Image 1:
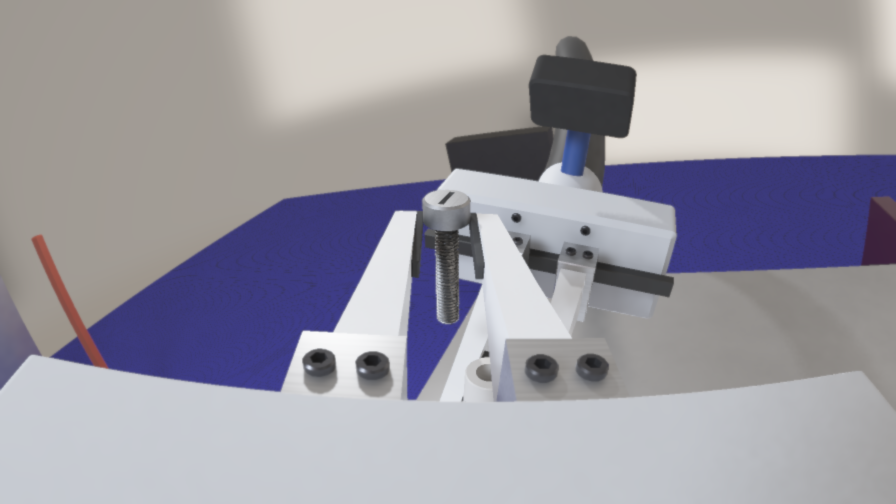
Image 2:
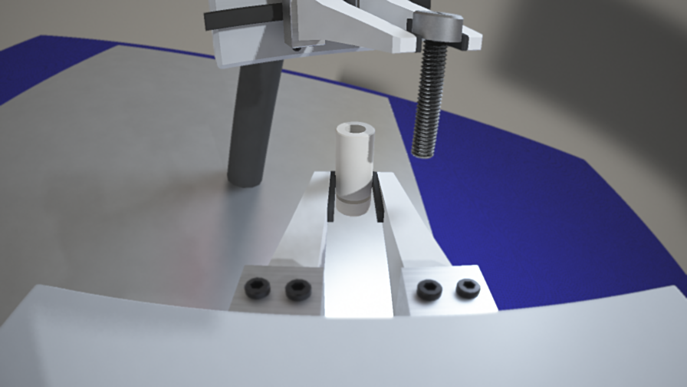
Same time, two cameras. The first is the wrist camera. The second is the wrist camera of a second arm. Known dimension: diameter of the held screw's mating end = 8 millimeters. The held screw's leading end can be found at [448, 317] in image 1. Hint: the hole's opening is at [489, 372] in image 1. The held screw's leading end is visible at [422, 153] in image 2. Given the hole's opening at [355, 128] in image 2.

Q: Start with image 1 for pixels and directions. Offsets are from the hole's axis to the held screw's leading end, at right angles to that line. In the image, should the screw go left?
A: No
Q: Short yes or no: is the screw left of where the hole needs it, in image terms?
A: Yes
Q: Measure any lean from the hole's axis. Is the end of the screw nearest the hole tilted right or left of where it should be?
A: right
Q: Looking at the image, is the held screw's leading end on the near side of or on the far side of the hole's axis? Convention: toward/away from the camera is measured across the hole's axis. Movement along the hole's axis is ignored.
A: Far side
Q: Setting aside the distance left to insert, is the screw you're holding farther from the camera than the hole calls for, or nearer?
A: Farther
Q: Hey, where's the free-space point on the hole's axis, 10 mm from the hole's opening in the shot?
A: [491, 348]
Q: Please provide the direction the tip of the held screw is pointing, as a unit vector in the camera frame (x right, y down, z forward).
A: [0.01, 0.87, 0.49]
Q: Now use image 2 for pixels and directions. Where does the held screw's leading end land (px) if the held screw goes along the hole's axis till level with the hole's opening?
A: [421, 155]
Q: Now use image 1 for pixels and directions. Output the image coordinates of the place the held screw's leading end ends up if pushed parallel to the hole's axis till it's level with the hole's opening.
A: [448, 319]
